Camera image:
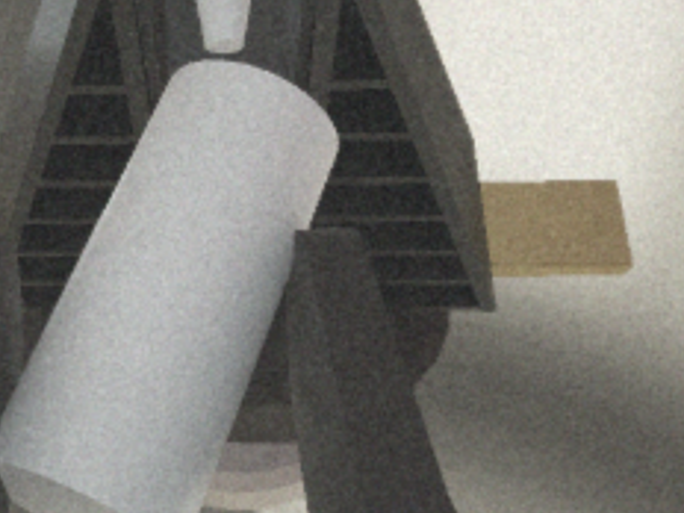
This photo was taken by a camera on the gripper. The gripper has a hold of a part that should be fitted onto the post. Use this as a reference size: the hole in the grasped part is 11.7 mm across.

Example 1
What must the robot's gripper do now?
Swing the part's tail end 21.4° to the right and 17.4° away from the viewer, pivoting on its leading end. Shift the part 0.23 cm to the left and 0.10 cm toward the viewer. Then slide it straight on.
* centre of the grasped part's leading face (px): [252, 116]
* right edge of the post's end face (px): [242, 46]
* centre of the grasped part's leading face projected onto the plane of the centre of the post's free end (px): [250, 50]
